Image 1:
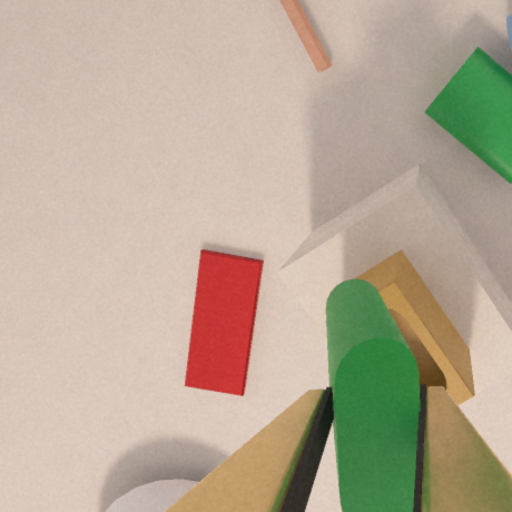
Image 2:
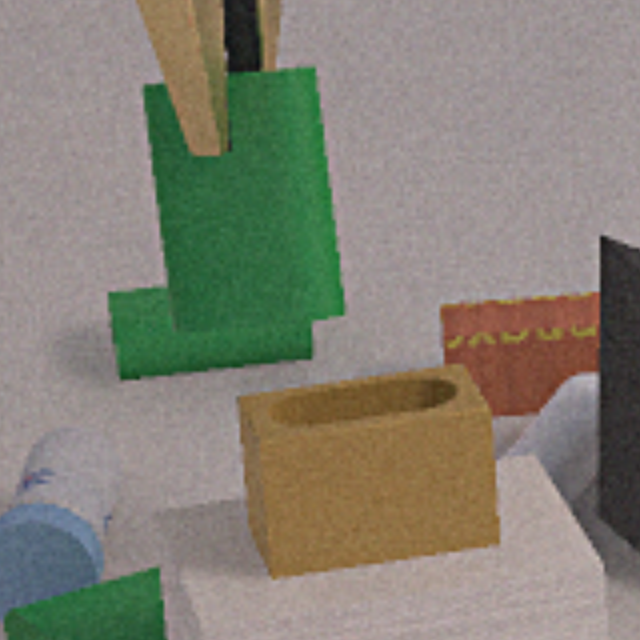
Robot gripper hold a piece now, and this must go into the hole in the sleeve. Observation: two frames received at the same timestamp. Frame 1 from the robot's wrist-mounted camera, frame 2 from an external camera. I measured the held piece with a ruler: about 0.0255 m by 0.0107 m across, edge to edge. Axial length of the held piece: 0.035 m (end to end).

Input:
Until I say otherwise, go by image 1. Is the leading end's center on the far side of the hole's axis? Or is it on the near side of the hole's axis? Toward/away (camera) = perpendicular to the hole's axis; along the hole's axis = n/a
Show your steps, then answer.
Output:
Image 1: leading end at (355, 344), hole at (401, 360)
Image 2: leading end at (259, 323), hole at (362, 401)
Let g be the gap along the axis, d the offset away from image 1's camera, and s the offset to the right in image 1
s ≈ -9.9 mm
In image 1 it looks -1.9 mm out along the axis: 0.5 g + 0.86 d + 0.07 s = -1.9
In image 2 it looks 12.1 mm out along the axis: 0.93 g - 0.22 d + 0.31 s = 12.1
Solving: g = 14.0 mm, d = -9.6 mm
Answer: Near side
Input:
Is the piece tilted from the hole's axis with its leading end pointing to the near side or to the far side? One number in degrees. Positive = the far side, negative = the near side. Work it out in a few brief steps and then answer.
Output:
Leading end at (355, 344)
30 mm back along its center line: (375, 419)
If it were straight, that would be at (321, 454)
The difference has a component of 38.4 px to the near side
At about 6.59 px/mm, that's 38.4 / 6.59 = 5.8 mm
Its back end leans asin(5.8 / 30) = 11° that way, so its leading end points to the far side
Answer: 11
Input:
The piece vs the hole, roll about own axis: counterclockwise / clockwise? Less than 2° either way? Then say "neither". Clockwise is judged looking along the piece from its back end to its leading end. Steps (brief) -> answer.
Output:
Across its leading end, its midline runs from (327, 348) to (383, 341)
Matched to the hole, that would run from (332, 362) to (379, 327)
So it's rolled about 31° clockwise
Answer: Clockwise
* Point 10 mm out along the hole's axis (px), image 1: (397, 386)
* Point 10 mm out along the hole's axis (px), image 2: (357, 335)
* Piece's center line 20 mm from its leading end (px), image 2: (241, 180)
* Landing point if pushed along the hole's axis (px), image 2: (268, 416)
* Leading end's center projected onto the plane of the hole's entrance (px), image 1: (365, 312)
